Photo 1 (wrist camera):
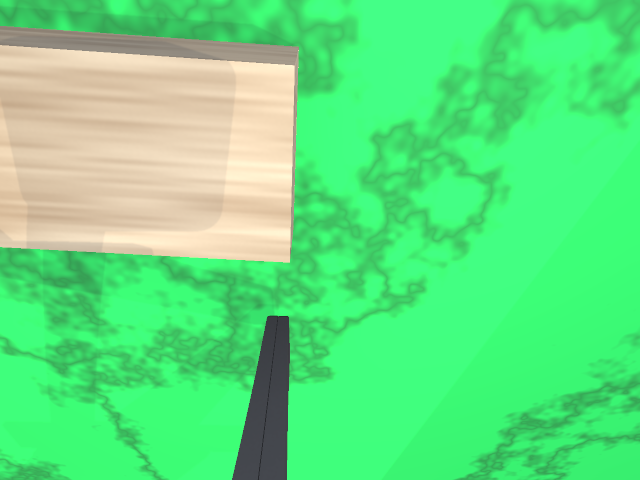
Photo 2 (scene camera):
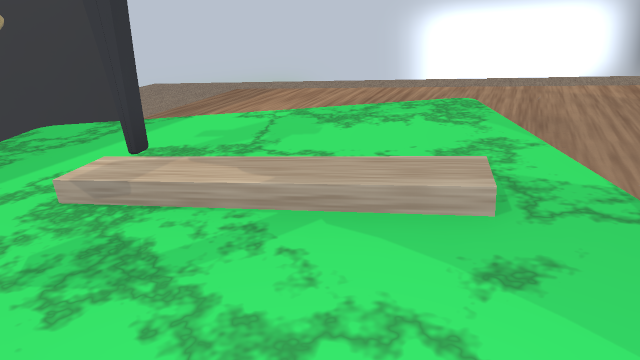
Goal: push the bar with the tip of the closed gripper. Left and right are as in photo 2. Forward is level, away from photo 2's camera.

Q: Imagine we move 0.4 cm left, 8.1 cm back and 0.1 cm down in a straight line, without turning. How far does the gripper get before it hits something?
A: About 2.4 cm
